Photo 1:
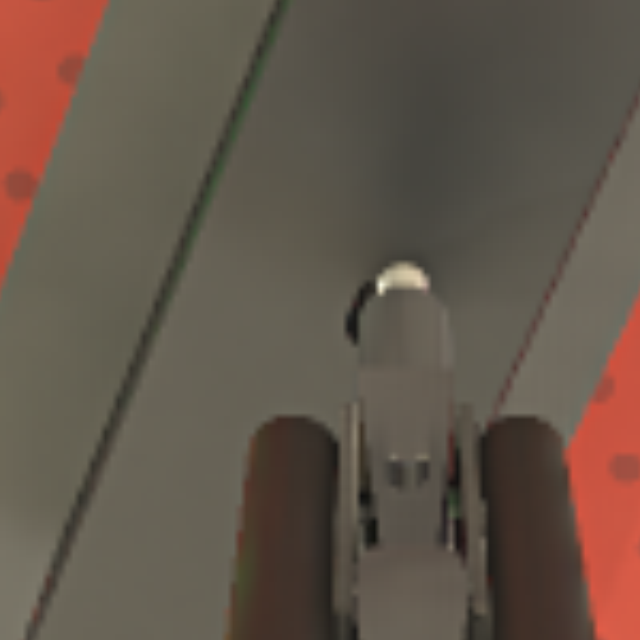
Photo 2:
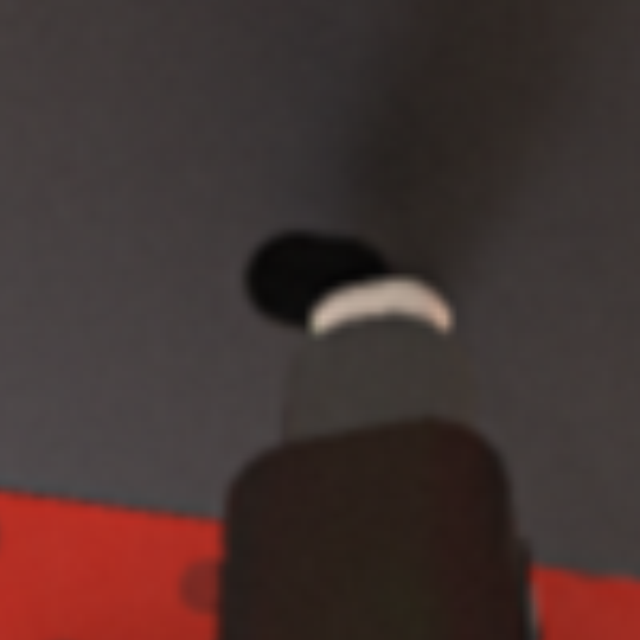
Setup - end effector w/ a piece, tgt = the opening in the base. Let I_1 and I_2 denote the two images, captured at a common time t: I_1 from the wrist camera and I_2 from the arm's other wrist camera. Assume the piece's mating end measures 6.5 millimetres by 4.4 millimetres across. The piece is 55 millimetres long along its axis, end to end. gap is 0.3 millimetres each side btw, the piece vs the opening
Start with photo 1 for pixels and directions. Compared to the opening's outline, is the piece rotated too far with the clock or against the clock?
against

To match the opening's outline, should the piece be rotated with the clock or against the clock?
with

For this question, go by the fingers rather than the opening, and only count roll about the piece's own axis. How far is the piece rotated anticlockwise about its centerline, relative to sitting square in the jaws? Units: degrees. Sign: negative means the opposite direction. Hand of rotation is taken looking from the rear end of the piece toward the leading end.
0.0

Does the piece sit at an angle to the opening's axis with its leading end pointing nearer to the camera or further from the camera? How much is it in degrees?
Nearer, 1.6 degrees

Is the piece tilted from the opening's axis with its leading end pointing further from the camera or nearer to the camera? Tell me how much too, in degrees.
Nearer, 1.6 degrees

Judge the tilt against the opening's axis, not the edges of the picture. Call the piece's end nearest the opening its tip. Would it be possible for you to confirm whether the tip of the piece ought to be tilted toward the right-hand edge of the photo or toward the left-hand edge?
It ought to be tilted toward the right-hand edge.

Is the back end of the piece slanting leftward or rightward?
It slants rightward.

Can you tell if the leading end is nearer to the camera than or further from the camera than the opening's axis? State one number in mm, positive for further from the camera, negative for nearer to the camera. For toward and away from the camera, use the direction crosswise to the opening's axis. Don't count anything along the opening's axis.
-3

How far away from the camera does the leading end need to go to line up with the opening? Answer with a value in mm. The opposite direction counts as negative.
3
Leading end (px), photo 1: (402, 296)
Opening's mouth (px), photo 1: (378, 316)
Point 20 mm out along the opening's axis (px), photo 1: (366, 440)
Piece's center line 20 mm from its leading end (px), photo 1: (405, 427)
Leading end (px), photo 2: (379, 324)
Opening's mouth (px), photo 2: (319, 283)
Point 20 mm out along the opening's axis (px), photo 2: (322, 493)
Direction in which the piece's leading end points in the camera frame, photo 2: [0.00, -0.25, 0.97]
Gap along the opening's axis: 1 mm
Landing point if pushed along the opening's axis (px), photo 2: (379, 314)
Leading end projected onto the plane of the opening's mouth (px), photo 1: (403, 291)
